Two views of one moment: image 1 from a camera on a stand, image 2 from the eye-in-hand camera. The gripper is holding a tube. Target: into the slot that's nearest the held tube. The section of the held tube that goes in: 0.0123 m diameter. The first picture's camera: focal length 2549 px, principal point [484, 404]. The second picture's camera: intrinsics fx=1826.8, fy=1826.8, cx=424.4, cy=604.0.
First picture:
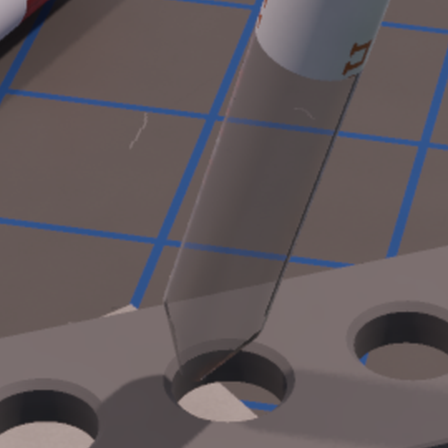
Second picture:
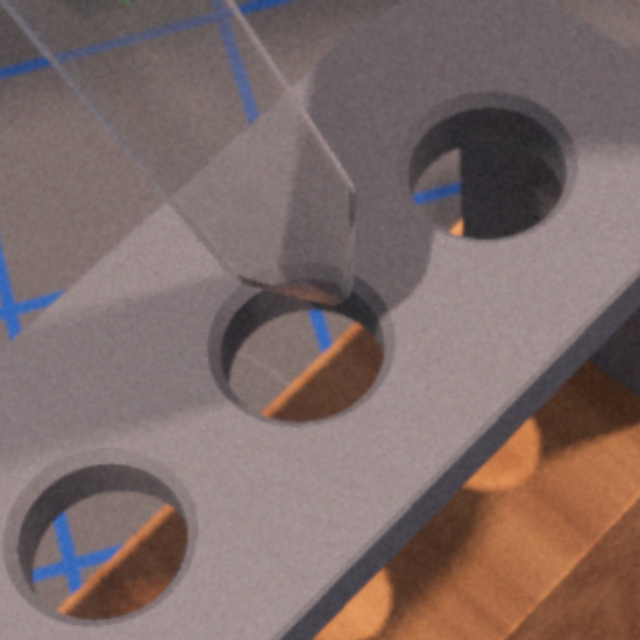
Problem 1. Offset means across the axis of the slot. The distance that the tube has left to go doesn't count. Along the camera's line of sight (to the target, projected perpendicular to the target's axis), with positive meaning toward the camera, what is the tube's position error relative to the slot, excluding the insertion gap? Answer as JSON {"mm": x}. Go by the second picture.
{"mm": -3}

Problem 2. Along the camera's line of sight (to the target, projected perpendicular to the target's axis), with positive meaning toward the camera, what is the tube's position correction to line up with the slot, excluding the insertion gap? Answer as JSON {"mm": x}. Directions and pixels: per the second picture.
{"mm": 3}

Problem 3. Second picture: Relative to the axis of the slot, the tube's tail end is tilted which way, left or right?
left

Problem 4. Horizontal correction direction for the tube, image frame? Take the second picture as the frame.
left
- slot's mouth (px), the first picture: [229, 379]
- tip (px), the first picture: [191, 371]
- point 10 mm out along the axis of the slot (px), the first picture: [228, 314]
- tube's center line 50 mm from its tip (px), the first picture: [304, 61]
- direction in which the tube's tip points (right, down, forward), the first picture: [-0.32, 0.66, 0.68]
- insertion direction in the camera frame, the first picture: [-0.06, 0.77, 0.64]
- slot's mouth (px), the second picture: [301, 343]
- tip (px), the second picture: [335, 289]
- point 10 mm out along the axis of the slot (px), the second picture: [287, 278]
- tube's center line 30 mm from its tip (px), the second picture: [177, 76]
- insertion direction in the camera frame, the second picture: [0.04, 0.38, 0.92]
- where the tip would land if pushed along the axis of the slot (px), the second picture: [338, 305]
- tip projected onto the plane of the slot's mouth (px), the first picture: [192, 388]
